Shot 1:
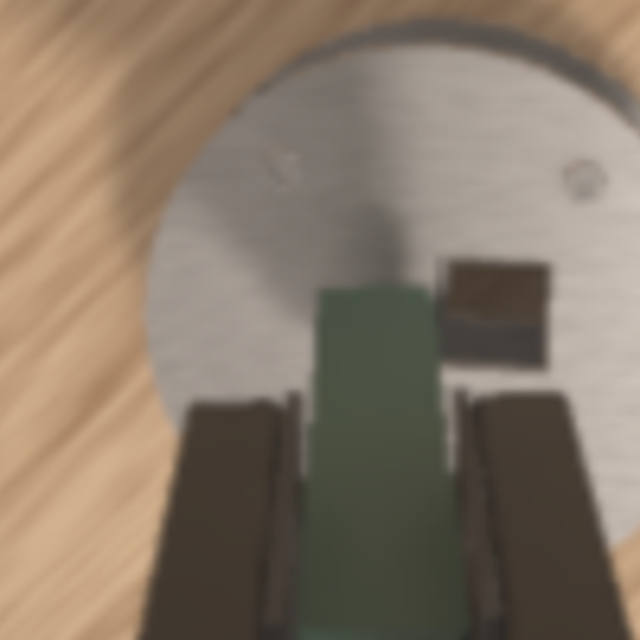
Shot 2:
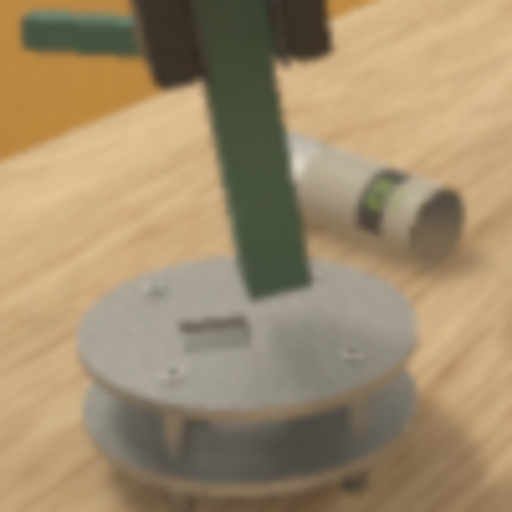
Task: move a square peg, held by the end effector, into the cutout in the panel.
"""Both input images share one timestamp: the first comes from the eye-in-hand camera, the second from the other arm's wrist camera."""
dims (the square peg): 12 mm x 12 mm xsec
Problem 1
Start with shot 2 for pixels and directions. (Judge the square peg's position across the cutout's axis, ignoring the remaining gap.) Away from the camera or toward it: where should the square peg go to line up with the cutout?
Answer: Toward it

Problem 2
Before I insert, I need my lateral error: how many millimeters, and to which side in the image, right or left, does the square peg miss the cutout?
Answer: 11.4 mm, right

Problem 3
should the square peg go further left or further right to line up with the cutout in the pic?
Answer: further left

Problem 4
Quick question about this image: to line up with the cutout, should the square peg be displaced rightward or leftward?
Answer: It should be displaced leftward.

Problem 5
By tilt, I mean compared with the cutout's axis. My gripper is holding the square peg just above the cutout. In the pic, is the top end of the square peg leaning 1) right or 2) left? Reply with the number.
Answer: 2

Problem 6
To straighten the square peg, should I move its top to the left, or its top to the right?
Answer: Top to the right

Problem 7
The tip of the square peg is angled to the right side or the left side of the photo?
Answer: It is angled to the right side.
